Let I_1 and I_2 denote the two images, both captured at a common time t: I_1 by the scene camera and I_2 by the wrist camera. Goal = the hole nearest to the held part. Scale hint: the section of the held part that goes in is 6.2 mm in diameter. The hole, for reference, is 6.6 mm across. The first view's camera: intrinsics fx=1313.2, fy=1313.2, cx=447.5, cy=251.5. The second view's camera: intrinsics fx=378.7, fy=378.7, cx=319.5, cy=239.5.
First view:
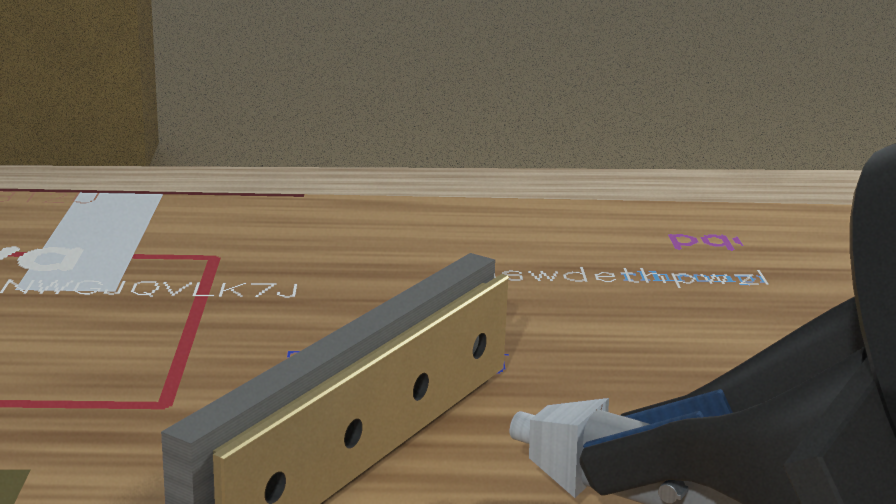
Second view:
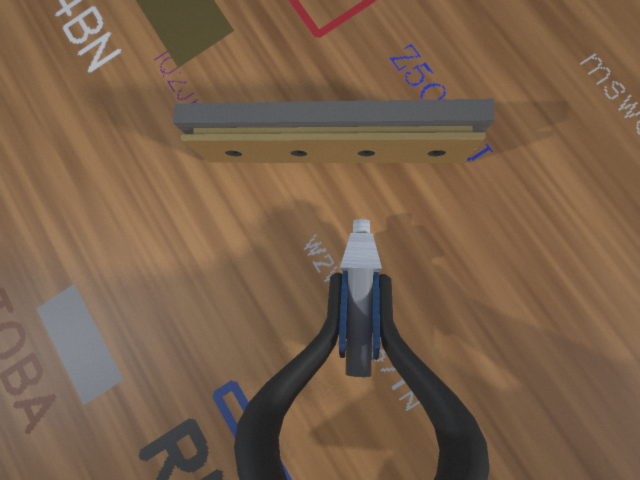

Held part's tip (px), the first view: [516, 425]
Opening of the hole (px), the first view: [420, 386]
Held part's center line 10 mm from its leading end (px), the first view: [557, 437]
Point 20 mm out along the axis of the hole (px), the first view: [497, 412]
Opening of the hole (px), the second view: [366, 153]
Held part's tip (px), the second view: [361, 220]
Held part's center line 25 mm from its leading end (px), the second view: [360, 288]
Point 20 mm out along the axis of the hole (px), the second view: [365, 205]
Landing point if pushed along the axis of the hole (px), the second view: [363, 154]
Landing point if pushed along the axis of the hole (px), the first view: [417, 392]
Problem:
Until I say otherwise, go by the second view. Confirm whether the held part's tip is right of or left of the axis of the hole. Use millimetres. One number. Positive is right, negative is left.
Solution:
-1.2
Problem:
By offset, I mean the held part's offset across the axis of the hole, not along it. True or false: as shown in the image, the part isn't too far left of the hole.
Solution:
False
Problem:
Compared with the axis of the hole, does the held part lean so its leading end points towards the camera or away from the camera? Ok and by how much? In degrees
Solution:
2° away
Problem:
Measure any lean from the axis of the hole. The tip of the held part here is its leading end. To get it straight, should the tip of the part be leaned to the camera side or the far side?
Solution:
Lean it 2° to the camera side.
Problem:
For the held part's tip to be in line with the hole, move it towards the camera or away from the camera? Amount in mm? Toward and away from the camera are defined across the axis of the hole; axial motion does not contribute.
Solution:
0.8 mm towards
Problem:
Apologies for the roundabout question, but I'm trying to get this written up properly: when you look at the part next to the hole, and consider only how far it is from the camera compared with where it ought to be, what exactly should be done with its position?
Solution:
Move it closer to the camera
